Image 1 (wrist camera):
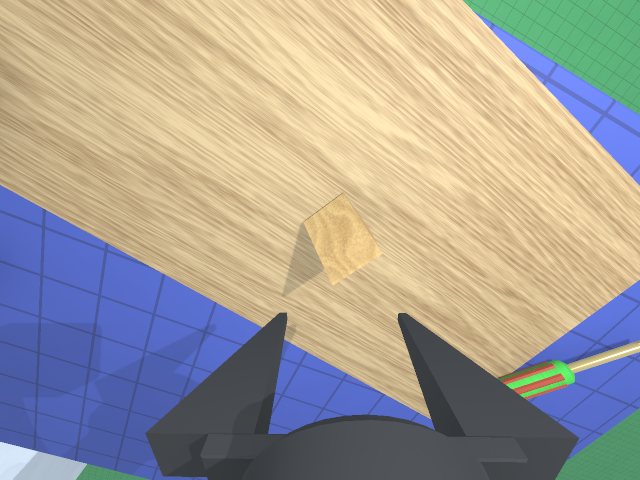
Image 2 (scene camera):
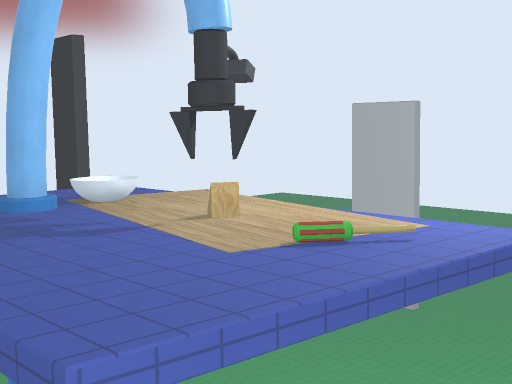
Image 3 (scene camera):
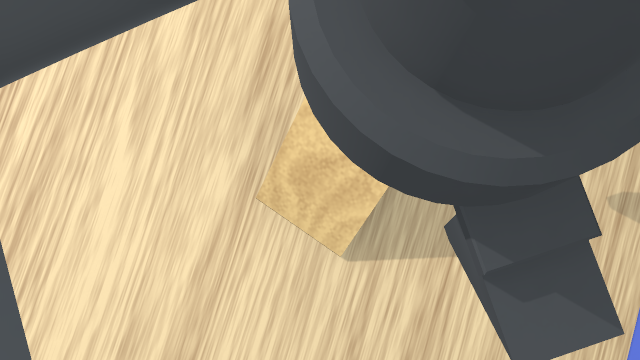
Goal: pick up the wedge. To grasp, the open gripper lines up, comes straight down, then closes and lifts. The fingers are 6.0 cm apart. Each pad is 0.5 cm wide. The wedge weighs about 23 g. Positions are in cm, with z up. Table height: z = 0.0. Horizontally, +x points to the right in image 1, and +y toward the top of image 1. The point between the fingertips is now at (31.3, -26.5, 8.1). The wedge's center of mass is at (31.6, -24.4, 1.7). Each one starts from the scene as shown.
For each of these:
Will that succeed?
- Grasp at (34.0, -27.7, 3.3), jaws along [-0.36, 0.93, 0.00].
No
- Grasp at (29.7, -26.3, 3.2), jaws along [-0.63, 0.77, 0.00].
No
